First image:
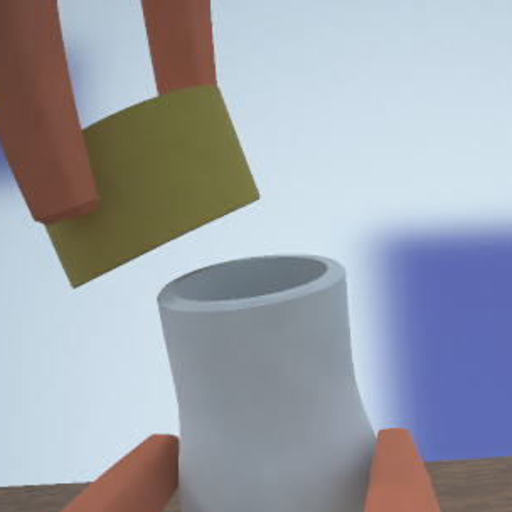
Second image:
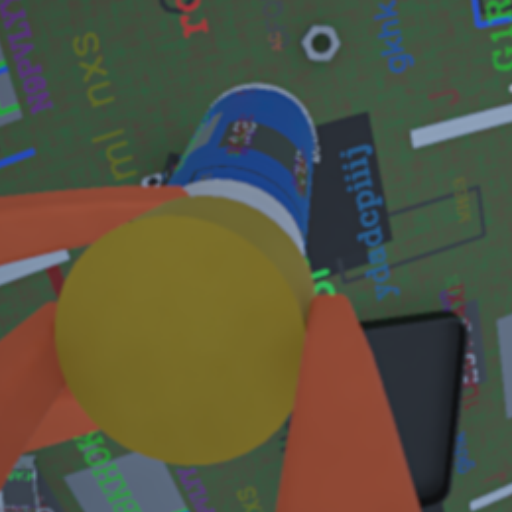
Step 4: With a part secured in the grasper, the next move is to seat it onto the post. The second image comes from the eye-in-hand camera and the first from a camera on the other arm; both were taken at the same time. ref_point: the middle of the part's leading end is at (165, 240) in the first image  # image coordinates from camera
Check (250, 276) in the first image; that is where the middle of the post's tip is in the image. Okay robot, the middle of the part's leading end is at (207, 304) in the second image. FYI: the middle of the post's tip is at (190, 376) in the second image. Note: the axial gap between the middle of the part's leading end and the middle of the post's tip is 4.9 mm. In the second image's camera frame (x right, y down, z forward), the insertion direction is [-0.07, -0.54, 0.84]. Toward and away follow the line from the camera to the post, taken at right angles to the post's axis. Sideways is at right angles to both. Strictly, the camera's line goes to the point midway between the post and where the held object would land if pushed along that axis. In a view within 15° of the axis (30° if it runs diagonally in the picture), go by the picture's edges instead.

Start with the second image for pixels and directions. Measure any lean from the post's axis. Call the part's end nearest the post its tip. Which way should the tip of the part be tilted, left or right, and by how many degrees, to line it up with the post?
Left, 7 degrees
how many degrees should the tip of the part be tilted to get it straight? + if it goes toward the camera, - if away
+15°
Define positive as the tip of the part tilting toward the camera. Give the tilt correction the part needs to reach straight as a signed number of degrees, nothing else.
15
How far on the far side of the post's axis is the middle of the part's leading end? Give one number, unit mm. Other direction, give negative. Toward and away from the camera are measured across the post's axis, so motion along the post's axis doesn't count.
-18.6
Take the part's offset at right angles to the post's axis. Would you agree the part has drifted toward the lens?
Yes
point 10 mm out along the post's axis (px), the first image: (242, 208)
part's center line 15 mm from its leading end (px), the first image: (131, 157)
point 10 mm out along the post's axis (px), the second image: (181, 415)
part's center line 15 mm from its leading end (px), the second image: (184, 336)
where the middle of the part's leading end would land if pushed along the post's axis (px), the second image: (212, 287)
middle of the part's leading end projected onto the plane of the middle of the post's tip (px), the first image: (170, 270)
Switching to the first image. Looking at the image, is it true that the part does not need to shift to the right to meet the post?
No
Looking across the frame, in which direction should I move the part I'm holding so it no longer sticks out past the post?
To the right.
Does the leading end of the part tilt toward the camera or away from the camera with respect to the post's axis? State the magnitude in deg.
toward, 7 degrees
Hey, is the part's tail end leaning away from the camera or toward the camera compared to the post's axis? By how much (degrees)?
away, 7 degrees
